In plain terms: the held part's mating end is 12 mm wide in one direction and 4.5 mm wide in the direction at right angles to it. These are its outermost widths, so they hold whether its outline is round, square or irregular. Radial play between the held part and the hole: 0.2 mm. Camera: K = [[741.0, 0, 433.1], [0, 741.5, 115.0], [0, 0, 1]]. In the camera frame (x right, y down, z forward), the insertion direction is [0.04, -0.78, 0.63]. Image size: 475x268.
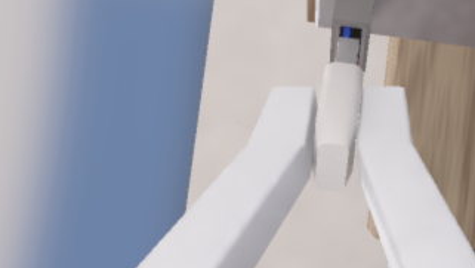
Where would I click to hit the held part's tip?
(347, 59)

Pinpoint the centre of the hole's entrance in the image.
(349, 46)

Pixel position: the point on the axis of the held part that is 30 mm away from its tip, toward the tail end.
(333, 154)

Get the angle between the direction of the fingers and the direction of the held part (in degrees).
0°

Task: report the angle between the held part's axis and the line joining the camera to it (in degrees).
37°

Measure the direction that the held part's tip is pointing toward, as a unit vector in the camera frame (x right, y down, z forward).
[0.00, -0.65, 0.76]

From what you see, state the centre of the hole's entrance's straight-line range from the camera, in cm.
16.8 cm

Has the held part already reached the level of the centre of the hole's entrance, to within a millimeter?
no

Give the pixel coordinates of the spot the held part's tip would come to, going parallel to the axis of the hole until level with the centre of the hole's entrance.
(349, 45)

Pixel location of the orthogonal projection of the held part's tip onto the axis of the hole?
(347, 60)

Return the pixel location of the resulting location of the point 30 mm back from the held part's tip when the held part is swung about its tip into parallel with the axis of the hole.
(330, 172)

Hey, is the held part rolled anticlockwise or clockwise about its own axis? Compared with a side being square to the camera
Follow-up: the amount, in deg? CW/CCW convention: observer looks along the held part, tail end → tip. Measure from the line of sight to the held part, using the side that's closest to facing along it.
anticlockwise, 2°

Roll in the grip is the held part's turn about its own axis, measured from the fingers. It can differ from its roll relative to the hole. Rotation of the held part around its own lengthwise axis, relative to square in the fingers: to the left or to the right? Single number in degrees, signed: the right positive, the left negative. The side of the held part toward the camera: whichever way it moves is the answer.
9

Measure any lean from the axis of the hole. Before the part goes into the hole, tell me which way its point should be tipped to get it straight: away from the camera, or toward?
Toward

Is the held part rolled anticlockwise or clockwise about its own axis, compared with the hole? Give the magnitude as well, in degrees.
0°

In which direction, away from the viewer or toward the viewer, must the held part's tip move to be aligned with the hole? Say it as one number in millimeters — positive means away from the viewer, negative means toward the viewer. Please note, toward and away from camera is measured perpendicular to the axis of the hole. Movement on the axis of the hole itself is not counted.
0
